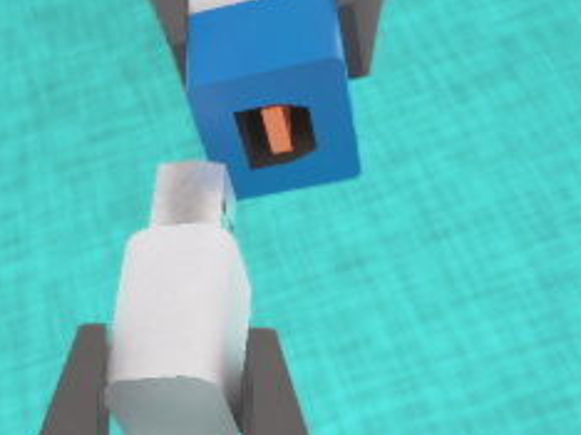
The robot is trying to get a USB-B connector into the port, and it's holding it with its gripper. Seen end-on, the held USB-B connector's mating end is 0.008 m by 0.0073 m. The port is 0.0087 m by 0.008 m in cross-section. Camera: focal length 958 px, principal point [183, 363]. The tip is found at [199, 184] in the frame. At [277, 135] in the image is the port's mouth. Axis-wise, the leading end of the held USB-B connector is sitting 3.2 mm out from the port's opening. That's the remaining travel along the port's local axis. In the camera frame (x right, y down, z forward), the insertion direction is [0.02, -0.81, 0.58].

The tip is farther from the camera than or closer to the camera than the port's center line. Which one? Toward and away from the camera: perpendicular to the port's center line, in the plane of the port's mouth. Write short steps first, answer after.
Tip at [199, 184], port at [277, 135]
Gap along the axis ≈ 3.2 mm
Pushed straight in, it lands at [199, 165]
Its miss has a component of 26.7 px farther from the camera
Scale that way ≈ 6.72 px/mm
Offset = 26.7 / 6.72 = 4.0 mm
Answer: Farther

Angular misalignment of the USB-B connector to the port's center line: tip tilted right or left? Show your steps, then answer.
Tip at [199, 184]
30 mm back along its center line: [173, 409]
If it were straight, that would be at [197, 408]
The difference has a component of 24.7 px left
At about 10.47 px/mm, that's 24.7 / 10.47 = 2.4 mm
Its rear end leans asin(2.4 / 30) = 5° that way, so its tip points right
Answer: Right

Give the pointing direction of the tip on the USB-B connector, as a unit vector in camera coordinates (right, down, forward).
[0.09, -0.82, 0.56]

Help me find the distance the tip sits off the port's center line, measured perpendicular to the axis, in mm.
9.7 mm

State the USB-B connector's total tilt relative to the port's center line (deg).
5°
